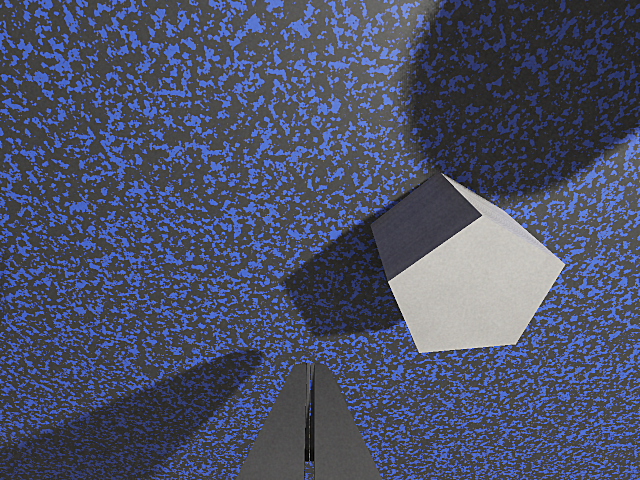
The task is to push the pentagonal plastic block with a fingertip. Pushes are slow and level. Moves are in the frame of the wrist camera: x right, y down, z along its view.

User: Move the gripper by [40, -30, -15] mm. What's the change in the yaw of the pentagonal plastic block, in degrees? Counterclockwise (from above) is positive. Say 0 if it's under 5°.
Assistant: 0

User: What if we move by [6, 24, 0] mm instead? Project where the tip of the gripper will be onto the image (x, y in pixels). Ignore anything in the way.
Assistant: [325, 429]

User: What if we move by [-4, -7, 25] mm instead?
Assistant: [302, 334]

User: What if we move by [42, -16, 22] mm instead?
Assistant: [403, 317]
